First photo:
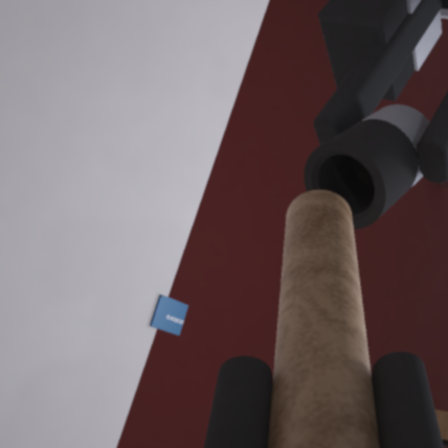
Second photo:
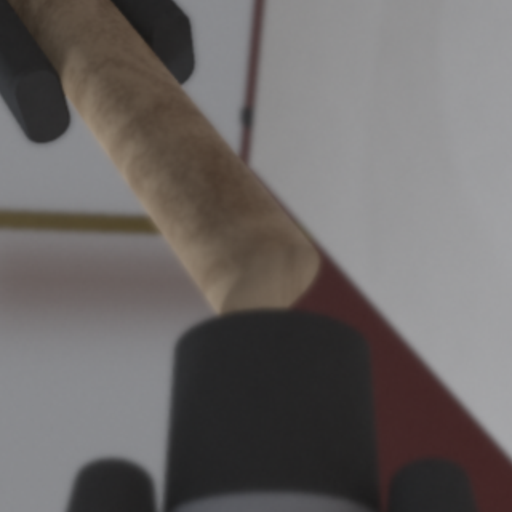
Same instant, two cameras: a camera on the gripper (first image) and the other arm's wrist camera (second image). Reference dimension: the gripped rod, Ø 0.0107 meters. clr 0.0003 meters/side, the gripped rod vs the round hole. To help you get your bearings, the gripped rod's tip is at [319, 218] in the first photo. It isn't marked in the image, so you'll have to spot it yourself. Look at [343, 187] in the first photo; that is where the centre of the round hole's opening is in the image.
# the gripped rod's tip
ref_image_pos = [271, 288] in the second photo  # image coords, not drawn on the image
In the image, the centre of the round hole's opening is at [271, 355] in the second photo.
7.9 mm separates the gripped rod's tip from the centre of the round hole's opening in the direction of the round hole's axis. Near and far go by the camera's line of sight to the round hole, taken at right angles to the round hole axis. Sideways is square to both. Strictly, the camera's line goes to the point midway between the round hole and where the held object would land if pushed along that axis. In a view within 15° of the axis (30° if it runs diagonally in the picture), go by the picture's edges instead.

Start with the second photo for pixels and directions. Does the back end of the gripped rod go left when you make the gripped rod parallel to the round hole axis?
no
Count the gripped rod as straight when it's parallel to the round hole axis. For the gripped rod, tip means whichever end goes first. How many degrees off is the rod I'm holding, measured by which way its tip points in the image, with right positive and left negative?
32°
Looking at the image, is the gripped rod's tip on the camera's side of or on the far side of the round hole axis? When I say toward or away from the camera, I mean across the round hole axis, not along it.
far side
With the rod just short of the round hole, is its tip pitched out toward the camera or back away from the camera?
Out toward the camera
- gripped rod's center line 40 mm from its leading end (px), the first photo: [323, 430]
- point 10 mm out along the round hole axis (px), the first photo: [311, 210]
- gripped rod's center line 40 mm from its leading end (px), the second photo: [85, 42]
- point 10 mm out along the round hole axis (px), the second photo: [271, 254]
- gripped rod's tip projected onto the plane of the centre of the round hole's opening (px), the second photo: [271, 368]
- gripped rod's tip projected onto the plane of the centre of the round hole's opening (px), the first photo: [343, 199]
